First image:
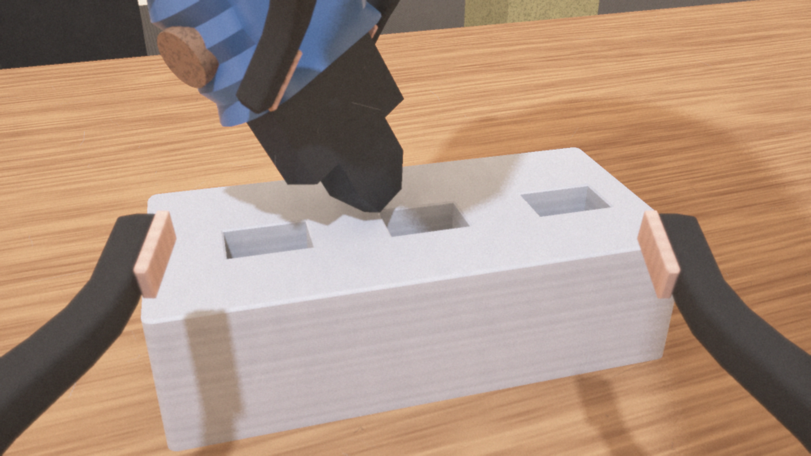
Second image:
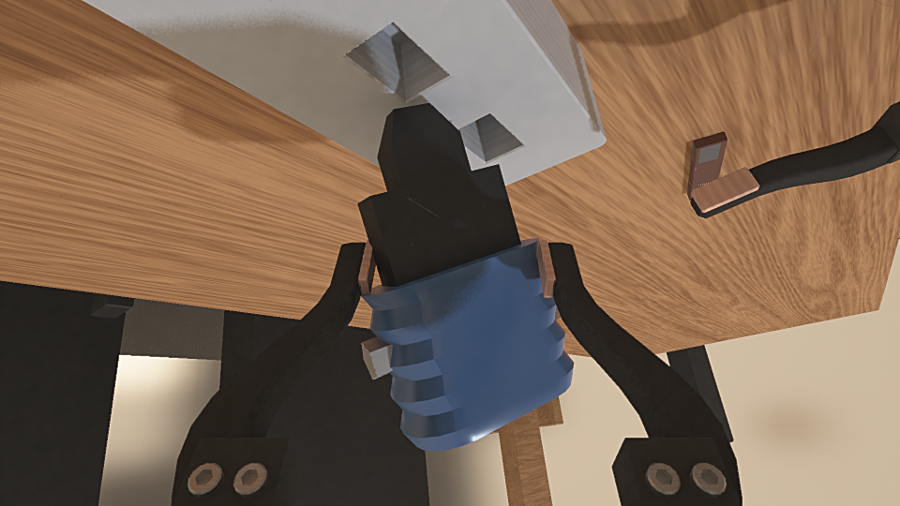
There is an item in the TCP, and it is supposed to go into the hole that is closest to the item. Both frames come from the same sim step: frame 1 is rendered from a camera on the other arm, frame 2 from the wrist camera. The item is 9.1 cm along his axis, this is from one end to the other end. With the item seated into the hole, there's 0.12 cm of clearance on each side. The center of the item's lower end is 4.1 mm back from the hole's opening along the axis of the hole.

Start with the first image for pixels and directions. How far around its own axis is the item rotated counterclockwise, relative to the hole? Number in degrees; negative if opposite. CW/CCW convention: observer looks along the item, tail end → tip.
+35
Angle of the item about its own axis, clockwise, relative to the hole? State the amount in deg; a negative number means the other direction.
-35
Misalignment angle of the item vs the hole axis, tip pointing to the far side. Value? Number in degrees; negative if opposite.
+2
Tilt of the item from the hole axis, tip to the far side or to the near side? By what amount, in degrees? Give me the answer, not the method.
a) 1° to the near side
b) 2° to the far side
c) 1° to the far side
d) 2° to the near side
b
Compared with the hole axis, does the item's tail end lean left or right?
left
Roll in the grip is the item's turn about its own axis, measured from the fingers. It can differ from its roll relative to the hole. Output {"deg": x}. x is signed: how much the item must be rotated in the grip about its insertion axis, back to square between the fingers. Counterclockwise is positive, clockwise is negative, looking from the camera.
{"deg": 26}
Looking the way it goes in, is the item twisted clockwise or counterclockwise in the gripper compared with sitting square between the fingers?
It's twisted clockwise in the gripper.
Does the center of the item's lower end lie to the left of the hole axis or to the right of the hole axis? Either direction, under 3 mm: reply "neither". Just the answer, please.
left
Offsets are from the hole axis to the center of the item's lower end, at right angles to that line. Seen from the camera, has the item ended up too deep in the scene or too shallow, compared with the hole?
Too deep
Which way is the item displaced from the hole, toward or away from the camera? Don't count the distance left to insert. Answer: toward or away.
away
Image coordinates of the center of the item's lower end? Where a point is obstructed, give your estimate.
(383, 200)
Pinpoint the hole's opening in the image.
(423, 218)
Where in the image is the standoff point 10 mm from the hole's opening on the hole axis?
(424, 187)
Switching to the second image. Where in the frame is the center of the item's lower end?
(408, 109)
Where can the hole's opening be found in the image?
(399, 67)
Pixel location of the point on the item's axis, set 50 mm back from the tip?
(456, 275)
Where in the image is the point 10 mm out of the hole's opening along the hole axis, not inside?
(402, 97)
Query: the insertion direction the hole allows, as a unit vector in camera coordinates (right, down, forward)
[-0.12, -0.92, 0.37]
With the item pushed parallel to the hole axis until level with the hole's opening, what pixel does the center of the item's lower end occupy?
(406, 98)
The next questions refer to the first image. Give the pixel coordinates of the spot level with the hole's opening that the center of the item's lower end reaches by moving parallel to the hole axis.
(383, 212)
